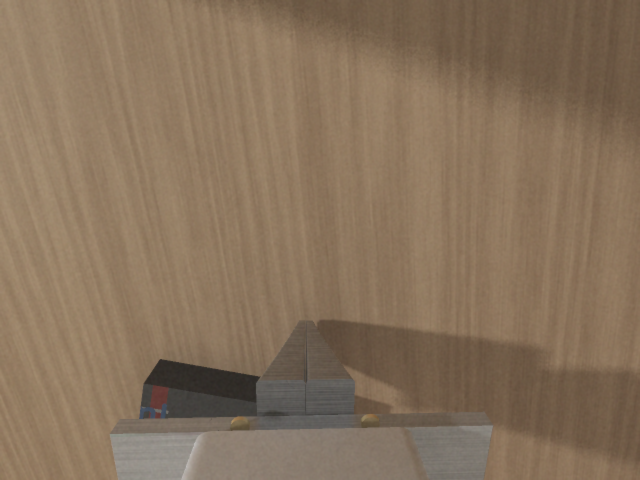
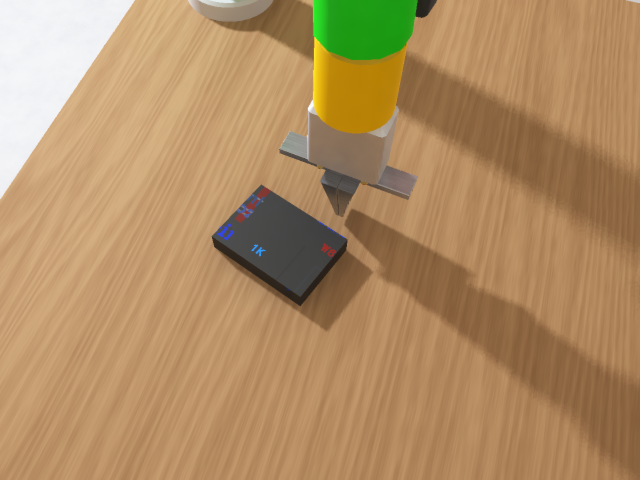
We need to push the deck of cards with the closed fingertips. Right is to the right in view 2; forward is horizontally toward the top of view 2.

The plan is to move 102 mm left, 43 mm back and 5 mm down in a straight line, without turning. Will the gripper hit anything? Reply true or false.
true
